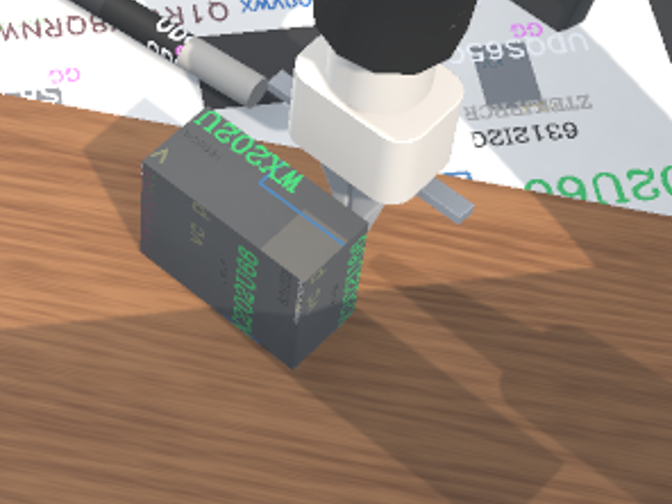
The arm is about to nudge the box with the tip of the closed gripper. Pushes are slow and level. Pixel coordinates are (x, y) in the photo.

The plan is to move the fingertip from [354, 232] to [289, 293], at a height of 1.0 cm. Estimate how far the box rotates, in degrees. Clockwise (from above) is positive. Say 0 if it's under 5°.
14
